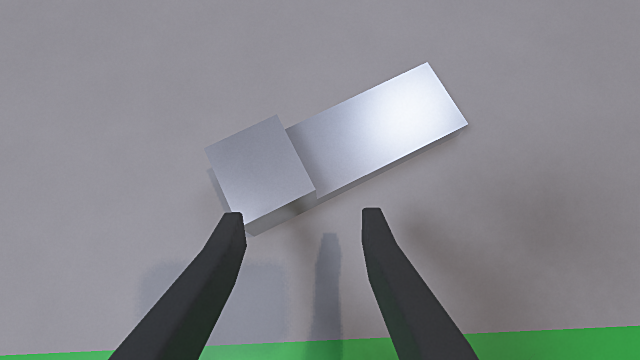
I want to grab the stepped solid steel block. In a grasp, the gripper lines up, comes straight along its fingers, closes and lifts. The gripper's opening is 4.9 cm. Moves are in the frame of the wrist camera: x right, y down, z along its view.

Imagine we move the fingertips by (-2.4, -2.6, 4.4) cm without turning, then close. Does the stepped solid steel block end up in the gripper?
No.
